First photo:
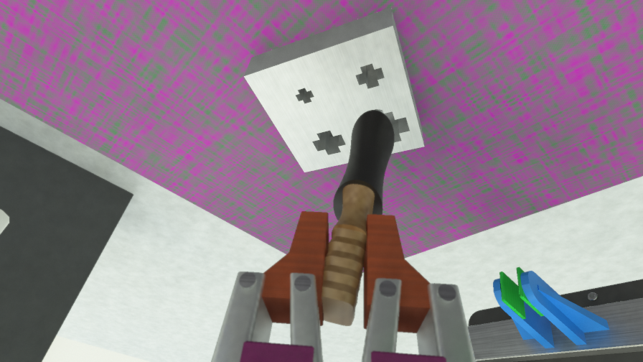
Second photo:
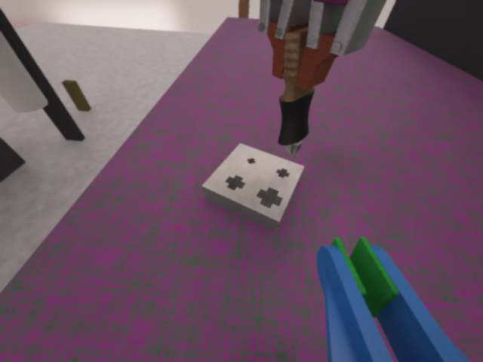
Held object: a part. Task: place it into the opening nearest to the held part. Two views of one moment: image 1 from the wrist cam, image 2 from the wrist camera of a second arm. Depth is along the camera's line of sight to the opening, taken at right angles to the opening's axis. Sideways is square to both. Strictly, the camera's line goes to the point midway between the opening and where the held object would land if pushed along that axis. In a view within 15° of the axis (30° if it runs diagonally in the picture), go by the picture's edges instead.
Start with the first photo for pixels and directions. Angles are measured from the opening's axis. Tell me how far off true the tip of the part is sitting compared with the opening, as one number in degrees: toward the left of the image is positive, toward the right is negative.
-9.4°
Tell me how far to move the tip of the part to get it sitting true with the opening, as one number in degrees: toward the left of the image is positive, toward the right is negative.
9.4°
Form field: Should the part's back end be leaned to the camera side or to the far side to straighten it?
The back end should be leaned 2.3° to the camera side.
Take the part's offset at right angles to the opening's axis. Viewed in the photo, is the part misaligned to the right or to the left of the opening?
Right
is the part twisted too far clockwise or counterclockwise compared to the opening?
clockwise
